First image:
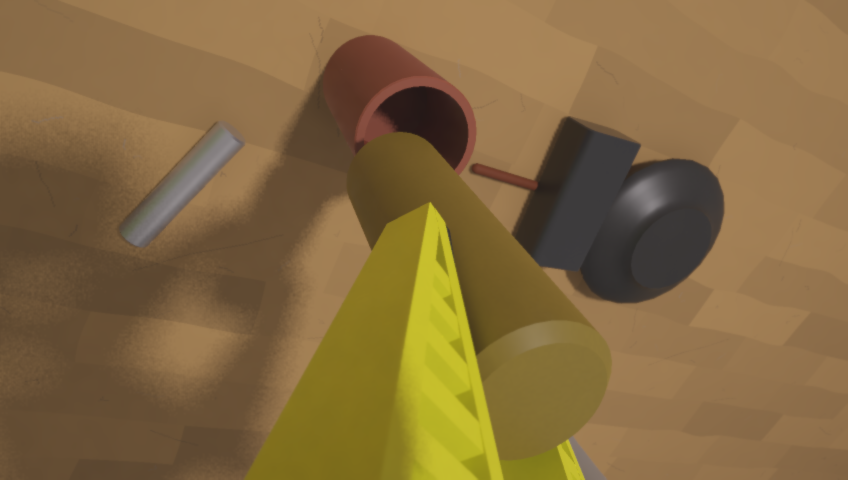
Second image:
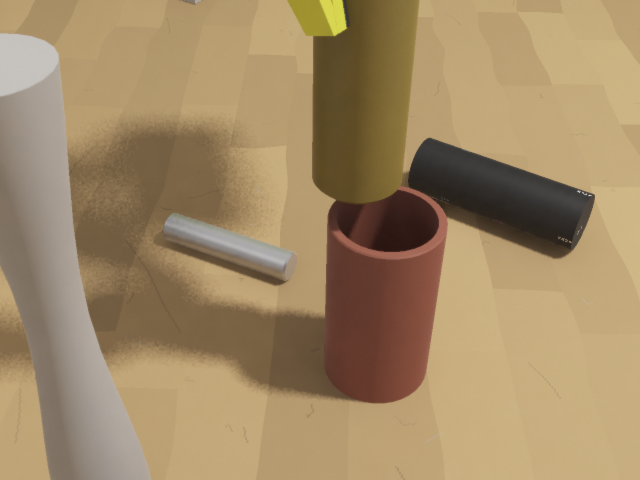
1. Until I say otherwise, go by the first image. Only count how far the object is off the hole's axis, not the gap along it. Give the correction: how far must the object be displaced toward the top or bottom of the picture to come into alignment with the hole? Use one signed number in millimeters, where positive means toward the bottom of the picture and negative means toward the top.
-5.9 mm
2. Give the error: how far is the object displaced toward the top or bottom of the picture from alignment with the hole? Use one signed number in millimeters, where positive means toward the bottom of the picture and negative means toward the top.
+5.9 mm
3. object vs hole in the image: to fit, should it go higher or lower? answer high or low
high
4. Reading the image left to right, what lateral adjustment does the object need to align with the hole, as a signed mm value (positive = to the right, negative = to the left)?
+8.7 mm
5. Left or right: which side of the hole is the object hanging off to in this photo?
left
